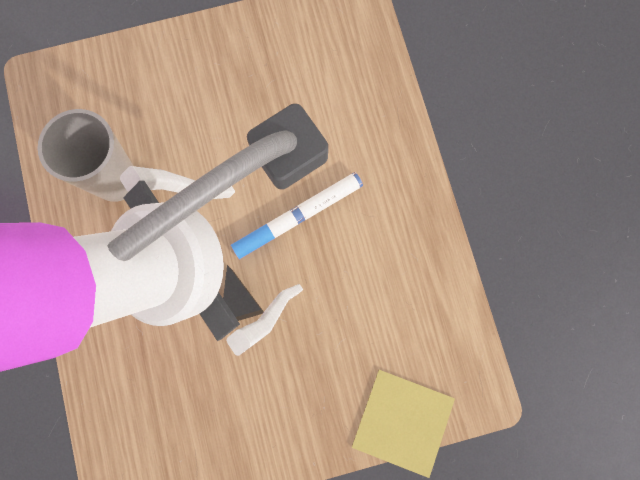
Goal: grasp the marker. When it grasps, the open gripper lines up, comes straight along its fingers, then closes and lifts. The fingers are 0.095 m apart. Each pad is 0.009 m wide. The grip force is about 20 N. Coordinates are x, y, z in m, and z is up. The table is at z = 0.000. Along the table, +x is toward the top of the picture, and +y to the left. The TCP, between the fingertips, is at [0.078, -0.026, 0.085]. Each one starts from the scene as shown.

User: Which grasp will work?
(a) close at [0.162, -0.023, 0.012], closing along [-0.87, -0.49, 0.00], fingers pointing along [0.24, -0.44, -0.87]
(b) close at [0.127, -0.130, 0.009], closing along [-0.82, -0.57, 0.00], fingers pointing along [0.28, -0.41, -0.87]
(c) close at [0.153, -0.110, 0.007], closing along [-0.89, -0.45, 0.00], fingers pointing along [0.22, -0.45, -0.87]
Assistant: (c)

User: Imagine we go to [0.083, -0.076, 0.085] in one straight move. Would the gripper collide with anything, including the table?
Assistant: No

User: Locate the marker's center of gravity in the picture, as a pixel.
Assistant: [297, 215]

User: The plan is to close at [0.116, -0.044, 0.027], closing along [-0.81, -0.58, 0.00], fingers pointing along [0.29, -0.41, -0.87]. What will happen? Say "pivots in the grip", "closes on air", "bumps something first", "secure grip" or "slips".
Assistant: closes on air

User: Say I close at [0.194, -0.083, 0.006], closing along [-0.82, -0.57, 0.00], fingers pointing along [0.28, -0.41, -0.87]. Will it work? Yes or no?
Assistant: No

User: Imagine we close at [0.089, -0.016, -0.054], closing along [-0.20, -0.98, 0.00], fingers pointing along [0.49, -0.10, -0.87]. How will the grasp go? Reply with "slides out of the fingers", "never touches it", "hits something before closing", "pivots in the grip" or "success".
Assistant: hits something before closing
